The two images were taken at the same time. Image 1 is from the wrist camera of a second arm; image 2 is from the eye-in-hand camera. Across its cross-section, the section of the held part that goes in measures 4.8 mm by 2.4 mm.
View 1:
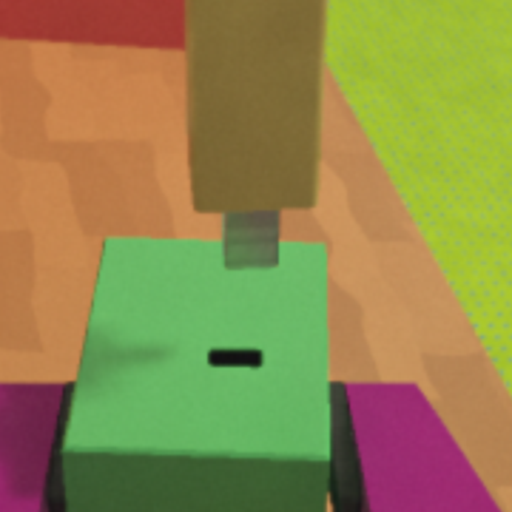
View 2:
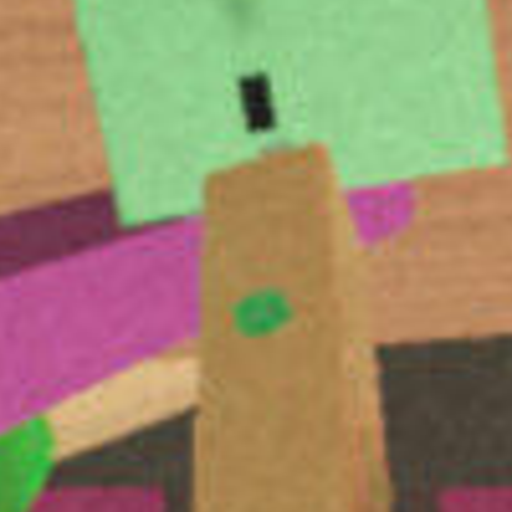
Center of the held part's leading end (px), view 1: x=250, y=261
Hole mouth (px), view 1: x=235, y=357
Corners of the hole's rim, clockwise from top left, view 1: x=208, y=347, x=263, y=349, x=262, y=368, x=207, y=366
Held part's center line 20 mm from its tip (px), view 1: x=253, y=60
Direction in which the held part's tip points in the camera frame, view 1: [0.01, 0.81, 0.58]
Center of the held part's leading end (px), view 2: x=282, y=168
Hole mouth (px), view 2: x=257, y=103
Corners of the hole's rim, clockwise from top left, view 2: x=235, y=76, x=268, y=70, x=279, y=130, x=246, y=135
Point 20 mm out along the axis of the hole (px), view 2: x=259, y=218
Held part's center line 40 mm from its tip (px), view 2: x=293, y=453
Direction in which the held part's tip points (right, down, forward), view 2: [-0.01, -0.47, 0.88]
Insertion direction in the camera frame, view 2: [-0.01, -0.47, 0.88]
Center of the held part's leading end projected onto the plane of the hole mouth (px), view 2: x=280, y=114
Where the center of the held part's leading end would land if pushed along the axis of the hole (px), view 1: x=249, y=346
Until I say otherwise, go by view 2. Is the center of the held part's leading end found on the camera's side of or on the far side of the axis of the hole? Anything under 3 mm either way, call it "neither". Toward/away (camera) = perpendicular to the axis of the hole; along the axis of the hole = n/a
neither
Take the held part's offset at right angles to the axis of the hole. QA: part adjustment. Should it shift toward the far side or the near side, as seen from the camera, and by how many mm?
Near side, 0.9 mm
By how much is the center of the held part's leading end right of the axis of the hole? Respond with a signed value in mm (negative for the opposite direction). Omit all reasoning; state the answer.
1.8
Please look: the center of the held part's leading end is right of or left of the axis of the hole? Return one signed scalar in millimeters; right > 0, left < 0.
1.8
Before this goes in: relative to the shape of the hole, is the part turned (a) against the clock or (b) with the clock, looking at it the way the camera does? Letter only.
a
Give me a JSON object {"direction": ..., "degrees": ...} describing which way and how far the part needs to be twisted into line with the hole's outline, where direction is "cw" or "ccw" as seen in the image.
{"direction": "cw", "degrees": 8}
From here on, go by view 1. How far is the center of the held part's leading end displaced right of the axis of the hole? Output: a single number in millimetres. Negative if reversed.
1.2
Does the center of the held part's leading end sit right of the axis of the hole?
Yes
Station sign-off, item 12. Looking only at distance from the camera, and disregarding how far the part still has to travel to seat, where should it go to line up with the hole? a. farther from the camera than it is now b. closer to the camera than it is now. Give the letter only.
b
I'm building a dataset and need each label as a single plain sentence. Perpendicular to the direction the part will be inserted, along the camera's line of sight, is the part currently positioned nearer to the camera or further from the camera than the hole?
It is positioned further from the camera.
